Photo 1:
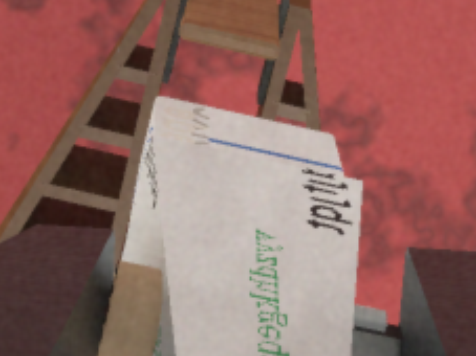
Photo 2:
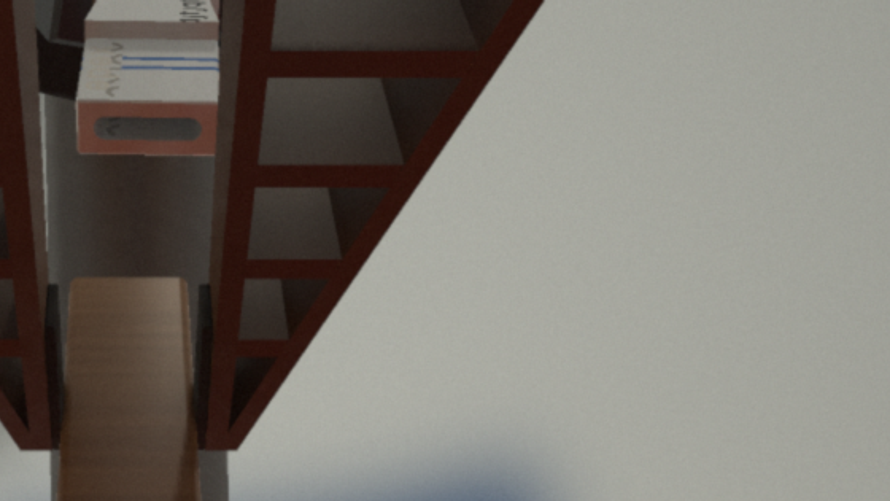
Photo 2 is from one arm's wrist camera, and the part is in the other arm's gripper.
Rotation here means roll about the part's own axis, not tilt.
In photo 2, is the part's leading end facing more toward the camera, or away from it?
toward

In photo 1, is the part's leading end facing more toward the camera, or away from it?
away

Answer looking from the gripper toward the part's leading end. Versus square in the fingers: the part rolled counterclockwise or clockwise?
clockwise
